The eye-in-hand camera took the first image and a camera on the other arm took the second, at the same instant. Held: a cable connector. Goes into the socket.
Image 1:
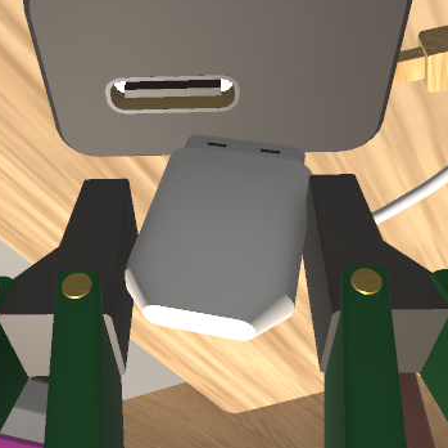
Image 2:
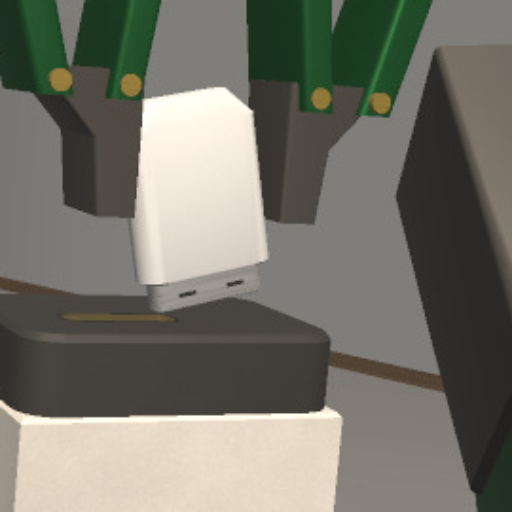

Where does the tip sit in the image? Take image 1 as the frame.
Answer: [245, 151]
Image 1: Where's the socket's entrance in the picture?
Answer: [172, 94]
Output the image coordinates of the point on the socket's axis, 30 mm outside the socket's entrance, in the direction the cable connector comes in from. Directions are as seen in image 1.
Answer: [165, 192]
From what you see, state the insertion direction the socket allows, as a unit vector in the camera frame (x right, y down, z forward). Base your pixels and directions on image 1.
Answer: [0.01, -0.73, 0.68]
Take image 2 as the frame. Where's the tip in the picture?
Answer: [206, 298]
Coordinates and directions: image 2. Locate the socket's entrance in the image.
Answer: [118, 317]
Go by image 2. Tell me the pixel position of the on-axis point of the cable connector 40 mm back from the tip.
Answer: [185, 118]
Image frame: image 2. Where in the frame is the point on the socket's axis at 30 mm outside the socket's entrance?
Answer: [129, 184]
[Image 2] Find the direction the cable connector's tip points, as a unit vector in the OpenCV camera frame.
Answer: [0.13, 0.98, 0.15]
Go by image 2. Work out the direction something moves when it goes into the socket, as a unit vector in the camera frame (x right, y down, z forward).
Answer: [-0.08, 0.99, 0.07]
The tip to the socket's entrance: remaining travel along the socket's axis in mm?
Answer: 6.6 mm
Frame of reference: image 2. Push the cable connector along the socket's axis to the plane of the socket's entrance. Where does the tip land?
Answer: [203, 328]
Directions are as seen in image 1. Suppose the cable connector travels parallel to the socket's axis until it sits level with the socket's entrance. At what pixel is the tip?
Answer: [244, 132]
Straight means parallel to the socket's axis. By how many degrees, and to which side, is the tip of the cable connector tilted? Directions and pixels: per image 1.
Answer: 13° to the right
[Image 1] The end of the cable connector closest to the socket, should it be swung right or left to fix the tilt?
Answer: It should be swung left.
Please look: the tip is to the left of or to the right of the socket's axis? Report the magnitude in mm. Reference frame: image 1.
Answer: right, 15.9 mm
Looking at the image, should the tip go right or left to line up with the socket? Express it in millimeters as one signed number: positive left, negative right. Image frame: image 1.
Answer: +15.9
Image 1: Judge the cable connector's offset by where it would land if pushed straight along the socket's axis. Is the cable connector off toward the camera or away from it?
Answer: away
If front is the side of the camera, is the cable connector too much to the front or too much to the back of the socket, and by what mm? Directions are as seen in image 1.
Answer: Too much to the back, 10.2 mm.
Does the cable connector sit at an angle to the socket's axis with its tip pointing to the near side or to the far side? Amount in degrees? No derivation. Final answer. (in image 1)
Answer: near side, 1 degree
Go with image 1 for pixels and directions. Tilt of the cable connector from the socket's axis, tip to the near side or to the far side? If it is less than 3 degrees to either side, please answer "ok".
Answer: ok
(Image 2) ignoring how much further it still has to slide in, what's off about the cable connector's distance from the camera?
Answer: it's too close
